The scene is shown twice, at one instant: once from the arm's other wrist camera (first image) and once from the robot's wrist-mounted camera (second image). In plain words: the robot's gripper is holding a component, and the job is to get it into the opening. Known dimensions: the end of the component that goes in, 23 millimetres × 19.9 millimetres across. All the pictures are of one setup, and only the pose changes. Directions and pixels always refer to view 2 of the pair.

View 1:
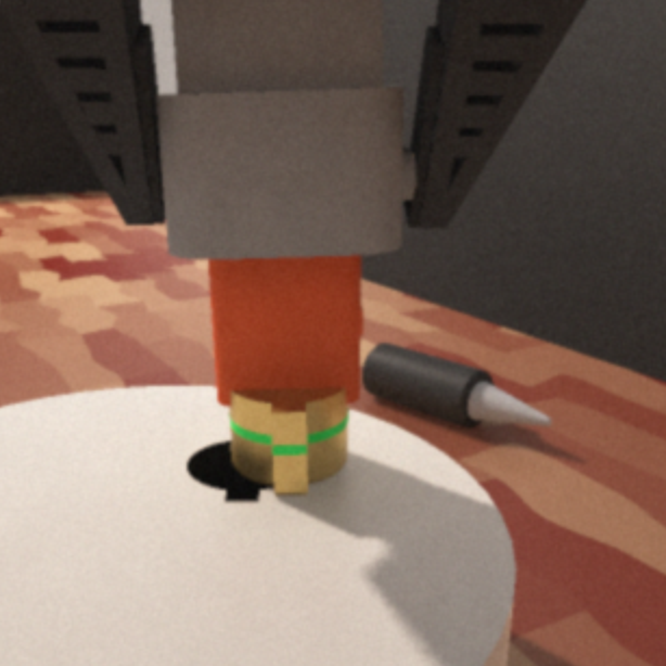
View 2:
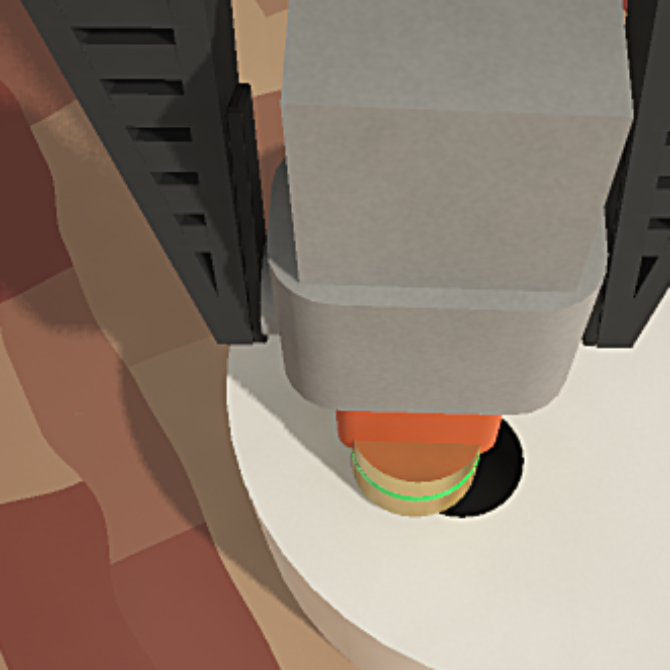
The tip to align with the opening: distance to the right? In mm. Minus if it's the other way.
+7.5

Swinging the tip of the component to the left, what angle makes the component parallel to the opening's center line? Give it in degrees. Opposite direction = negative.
-1.7

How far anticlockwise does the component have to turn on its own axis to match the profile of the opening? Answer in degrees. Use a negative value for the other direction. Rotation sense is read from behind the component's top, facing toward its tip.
0.0

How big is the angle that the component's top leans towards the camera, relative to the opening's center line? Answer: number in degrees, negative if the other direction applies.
-1.6

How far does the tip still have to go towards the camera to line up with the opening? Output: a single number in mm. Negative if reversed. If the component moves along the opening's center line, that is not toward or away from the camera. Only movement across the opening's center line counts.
-1.4
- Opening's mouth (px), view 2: [461, 458]
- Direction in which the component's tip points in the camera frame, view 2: [-0.04, 0.40, 0.92]

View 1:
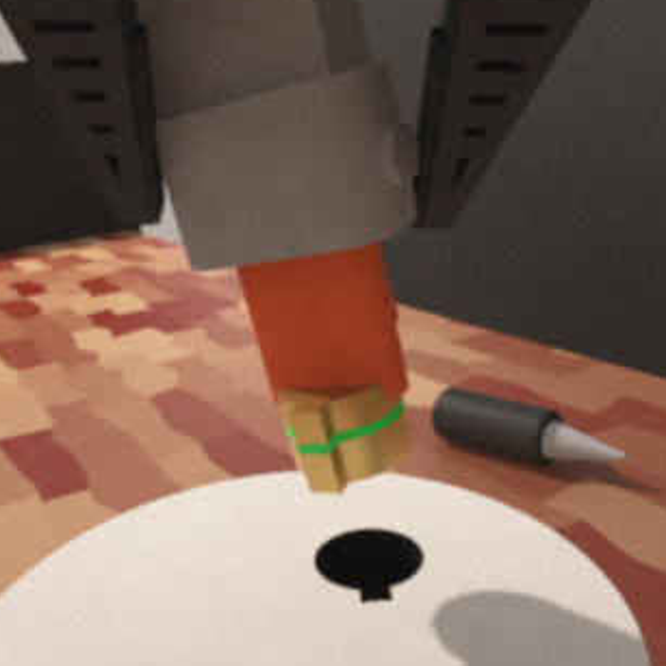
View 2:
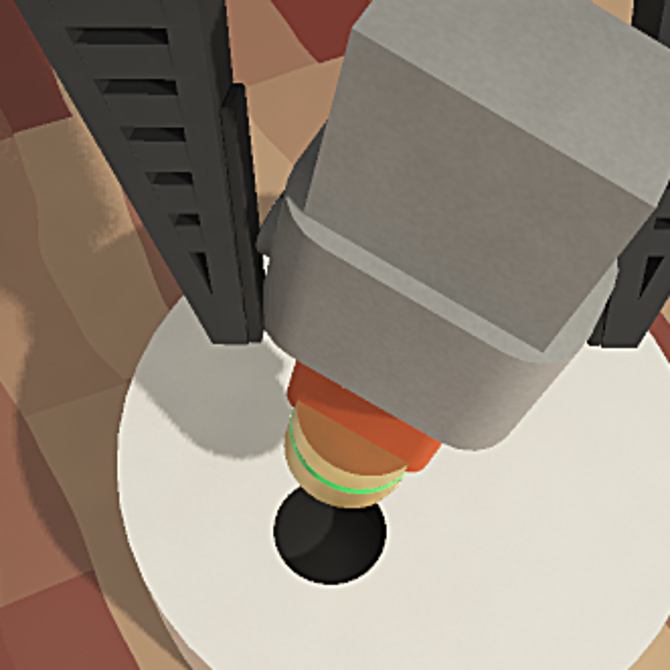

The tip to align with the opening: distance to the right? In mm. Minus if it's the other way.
-0.8

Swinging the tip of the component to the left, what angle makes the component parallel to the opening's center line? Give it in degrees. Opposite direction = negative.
-8.2

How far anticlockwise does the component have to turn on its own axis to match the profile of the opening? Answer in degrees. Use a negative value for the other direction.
+25.6

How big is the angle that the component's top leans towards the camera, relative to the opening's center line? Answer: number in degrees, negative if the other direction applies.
-0.9

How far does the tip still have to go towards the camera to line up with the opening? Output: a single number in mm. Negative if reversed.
+5.4
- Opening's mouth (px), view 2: [330, 530]
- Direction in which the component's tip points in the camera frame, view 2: [-0.25, 0.36, 0.90]

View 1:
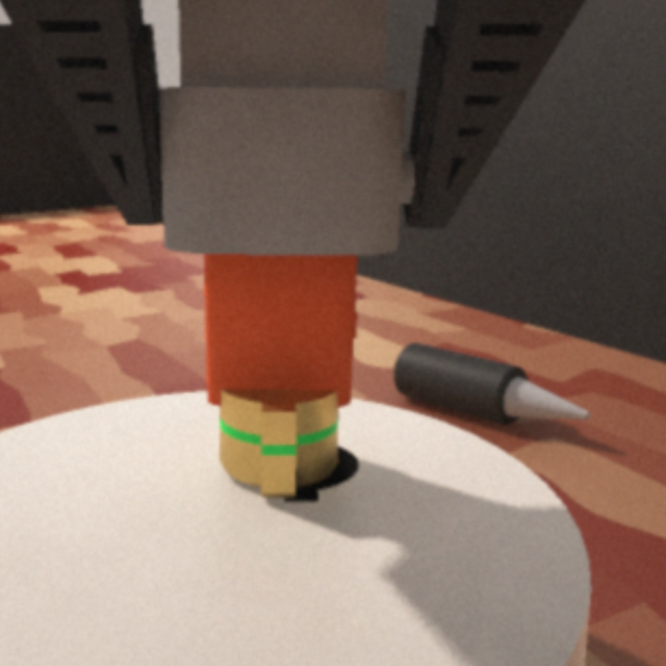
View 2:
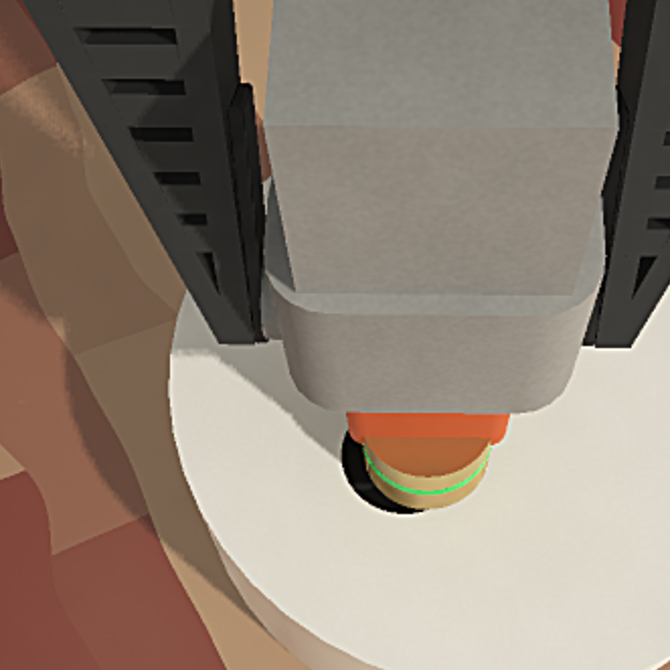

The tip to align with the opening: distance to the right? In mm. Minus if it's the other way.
-3.5

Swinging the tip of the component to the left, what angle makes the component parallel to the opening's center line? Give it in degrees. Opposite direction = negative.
+2.7

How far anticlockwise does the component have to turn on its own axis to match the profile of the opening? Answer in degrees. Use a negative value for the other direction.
0.0

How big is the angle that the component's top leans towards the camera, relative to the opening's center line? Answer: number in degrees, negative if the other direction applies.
+0.1

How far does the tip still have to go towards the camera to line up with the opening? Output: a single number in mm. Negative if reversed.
+0.5
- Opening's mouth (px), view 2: [403, 455]
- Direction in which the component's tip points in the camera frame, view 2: [0.00, 0.37, 0.93]
